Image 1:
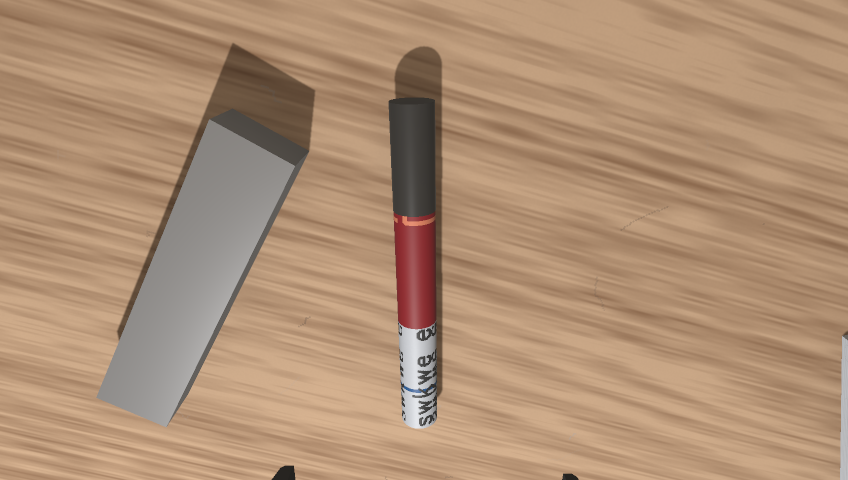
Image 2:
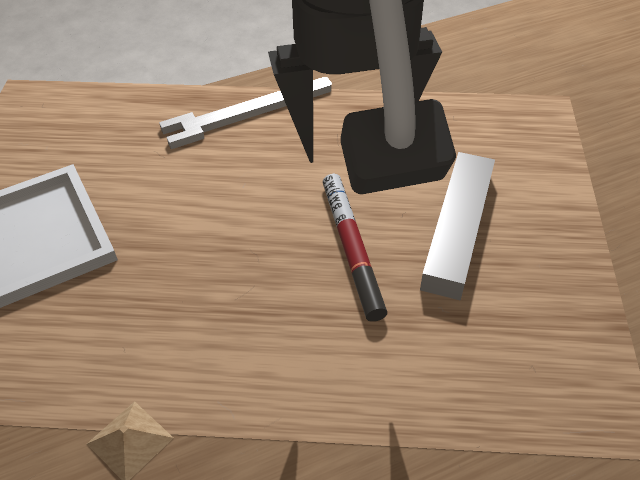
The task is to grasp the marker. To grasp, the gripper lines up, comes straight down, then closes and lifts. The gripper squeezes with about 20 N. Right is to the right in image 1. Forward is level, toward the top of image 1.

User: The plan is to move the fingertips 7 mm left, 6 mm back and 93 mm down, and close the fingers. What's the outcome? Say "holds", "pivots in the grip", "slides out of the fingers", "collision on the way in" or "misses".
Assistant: misses

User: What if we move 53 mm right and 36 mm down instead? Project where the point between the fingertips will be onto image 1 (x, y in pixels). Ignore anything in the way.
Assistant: (635, 366)

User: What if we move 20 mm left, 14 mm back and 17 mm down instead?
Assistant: (344, 460)

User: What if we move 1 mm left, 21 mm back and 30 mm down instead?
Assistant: (424, 441)

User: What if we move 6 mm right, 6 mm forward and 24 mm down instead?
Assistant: (457, 375)
